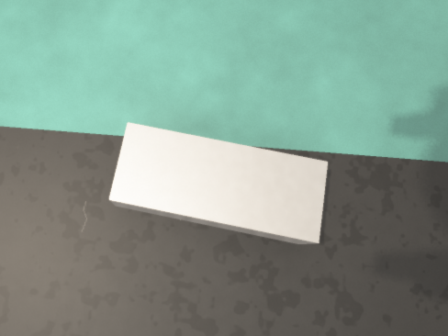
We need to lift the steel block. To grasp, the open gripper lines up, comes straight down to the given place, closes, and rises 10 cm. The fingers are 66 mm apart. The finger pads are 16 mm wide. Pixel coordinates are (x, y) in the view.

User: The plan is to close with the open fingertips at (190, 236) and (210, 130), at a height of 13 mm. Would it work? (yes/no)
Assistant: yes
